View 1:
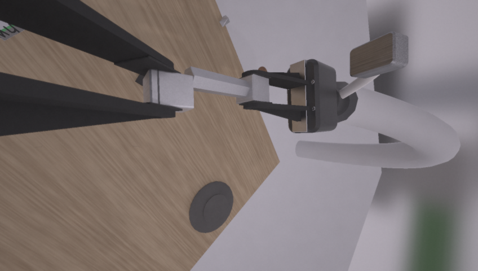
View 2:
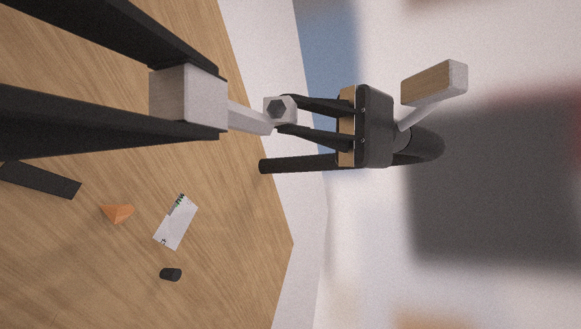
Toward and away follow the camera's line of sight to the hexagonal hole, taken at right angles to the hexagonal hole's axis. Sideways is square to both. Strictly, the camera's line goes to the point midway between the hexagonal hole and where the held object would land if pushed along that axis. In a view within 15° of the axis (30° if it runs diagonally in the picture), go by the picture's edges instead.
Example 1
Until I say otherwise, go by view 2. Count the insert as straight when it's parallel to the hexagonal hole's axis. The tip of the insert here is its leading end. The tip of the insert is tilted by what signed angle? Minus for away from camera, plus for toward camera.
+6°
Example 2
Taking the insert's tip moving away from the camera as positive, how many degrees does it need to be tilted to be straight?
6°
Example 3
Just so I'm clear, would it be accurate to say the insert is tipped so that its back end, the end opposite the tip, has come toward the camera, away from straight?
No
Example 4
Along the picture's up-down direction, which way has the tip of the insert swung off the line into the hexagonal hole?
Upward
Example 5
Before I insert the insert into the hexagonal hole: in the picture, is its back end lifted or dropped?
Dropped
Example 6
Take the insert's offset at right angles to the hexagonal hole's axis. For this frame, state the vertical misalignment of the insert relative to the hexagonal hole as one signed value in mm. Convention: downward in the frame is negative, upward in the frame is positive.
-16.6 mm
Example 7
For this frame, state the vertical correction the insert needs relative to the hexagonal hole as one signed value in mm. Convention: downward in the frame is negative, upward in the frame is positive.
+16.6 mm
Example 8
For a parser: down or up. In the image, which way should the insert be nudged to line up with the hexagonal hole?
up
